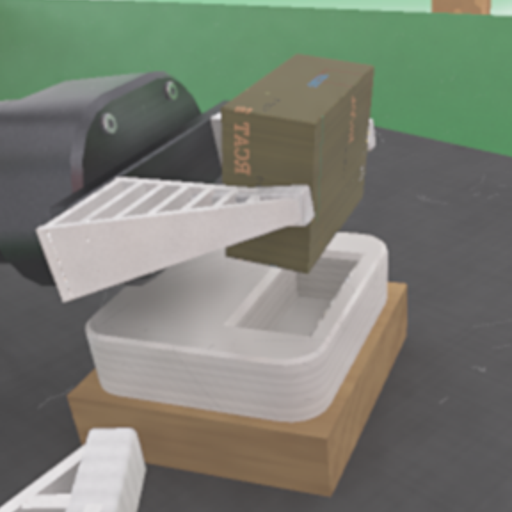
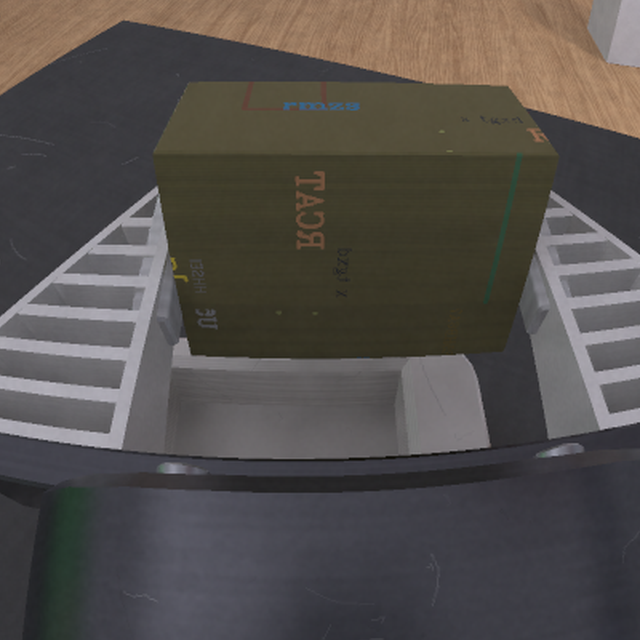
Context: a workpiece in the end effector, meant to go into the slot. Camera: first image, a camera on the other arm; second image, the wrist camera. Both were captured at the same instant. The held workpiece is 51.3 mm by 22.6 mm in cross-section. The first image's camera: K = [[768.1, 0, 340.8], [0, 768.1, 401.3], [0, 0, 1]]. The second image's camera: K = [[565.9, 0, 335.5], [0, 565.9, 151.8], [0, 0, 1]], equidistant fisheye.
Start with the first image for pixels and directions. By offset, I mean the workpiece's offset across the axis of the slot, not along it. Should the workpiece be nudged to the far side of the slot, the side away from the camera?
Yes

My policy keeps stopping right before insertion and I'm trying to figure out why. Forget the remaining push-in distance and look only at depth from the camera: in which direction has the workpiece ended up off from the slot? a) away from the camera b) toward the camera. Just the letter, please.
b

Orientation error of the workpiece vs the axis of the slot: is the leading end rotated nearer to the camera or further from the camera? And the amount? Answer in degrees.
further, 3°

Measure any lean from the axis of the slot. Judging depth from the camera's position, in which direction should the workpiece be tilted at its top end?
Away from the camera's position

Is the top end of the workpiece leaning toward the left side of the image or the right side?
Right side

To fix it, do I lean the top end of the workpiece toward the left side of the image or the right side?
Left side

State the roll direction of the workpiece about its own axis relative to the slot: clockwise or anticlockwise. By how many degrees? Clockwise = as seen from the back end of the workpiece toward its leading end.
anticlockwise, 1°

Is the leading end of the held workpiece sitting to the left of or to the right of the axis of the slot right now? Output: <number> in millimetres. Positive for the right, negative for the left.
1.4

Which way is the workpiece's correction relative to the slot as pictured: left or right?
Left
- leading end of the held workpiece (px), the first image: (299, 225)
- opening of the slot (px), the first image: (299, 286)
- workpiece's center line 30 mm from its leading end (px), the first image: (303, 116)
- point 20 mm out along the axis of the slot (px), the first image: (294, 226)
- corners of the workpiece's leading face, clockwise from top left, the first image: (292, 184), (362, 197), (308, 275), (224, 257)
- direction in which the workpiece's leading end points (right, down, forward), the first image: [-0.07, 0.78, 0.62]
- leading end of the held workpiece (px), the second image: (346, 310)
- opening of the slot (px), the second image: (279, 413)
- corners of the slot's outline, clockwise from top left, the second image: (165, 362), (402, 365), (412, 463), (147, 456)
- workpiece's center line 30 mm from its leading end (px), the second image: (353, 162)
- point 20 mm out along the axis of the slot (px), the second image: (272, 362)
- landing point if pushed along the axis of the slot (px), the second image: (343, 386)
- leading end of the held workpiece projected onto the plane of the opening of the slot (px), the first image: (306, 309)
